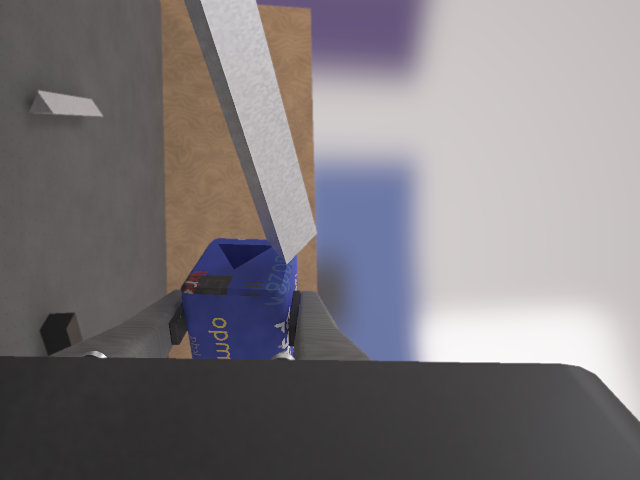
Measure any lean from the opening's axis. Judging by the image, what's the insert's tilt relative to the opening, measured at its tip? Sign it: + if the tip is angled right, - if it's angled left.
13.4°
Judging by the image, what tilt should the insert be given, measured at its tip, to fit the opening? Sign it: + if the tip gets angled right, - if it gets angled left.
-13.4°
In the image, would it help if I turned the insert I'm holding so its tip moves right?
No
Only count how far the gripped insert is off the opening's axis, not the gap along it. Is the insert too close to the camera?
Yes.
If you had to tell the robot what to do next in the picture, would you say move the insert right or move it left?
I'd say move it left.
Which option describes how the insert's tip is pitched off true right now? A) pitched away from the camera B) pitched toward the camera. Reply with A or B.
A
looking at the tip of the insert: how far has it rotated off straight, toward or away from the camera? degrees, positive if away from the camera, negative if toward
+5.5°
